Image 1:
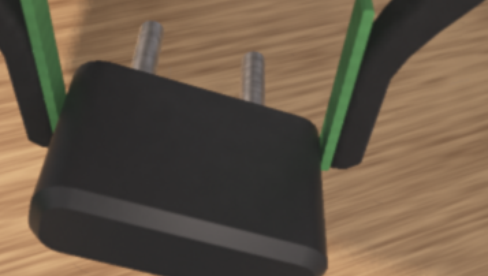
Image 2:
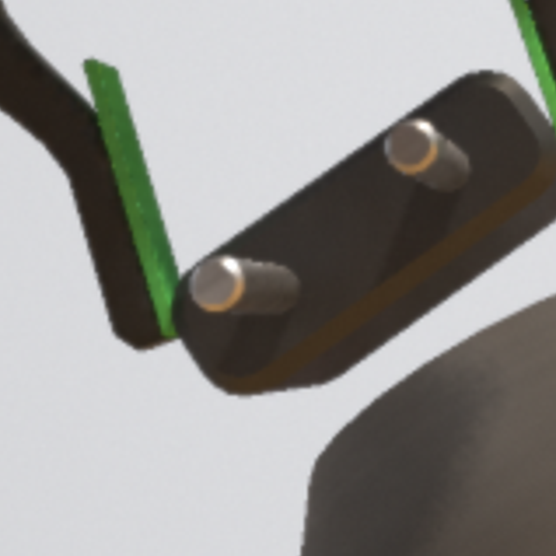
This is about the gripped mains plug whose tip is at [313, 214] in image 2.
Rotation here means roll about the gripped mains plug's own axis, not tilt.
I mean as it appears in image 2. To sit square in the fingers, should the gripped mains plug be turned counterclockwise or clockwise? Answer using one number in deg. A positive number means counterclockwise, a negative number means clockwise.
-16
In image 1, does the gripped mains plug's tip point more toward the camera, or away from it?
Away
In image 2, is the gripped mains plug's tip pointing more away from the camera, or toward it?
Toward
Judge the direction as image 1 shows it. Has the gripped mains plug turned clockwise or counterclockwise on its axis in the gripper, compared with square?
Clockwise
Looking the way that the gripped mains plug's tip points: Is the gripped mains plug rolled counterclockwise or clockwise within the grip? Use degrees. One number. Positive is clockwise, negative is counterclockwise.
16
